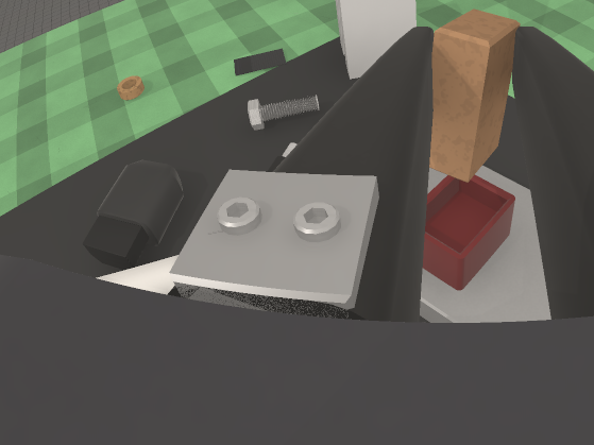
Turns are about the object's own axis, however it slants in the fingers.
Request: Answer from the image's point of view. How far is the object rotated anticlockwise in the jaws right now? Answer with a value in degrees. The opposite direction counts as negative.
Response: -26
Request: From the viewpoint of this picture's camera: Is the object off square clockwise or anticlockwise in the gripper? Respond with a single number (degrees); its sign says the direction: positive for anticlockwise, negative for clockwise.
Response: -26
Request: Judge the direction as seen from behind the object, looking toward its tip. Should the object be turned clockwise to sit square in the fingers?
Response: No
